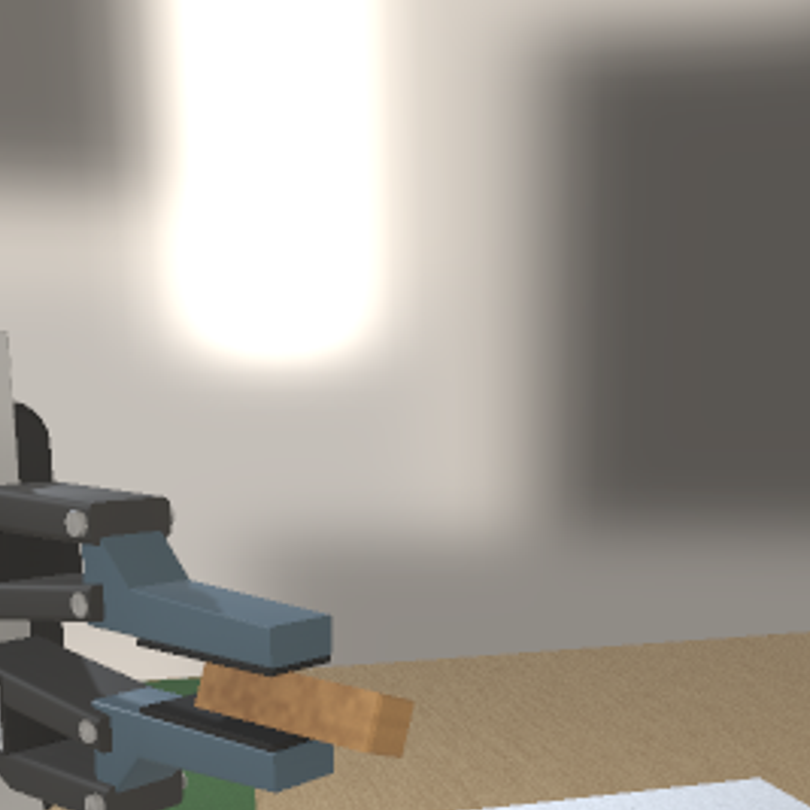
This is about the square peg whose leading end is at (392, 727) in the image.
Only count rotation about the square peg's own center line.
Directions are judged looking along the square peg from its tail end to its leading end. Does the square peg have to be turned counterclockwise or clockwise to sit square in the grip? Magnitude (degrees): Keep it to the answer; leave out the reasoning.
19.9° clockwise
